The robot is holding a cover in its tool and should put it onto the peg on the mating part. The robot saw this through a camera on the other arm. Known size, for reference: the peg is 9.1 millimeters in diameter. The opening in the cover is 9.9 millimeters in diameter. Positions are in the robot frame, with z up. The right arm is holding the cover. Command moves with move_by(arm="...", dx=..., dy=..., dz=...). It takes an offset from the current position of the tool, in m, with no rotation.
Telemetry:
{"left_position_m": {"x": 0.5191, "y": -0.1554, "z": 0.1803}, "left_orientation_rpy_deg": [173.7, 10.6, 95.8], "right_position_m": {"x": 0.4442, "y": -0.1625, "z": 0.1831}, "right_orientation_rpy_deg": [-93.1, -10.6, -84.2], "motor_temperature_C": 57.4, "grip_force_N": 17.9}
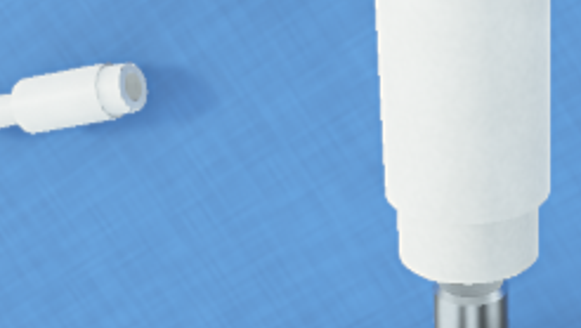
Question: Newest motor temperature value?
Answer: 57.4 C
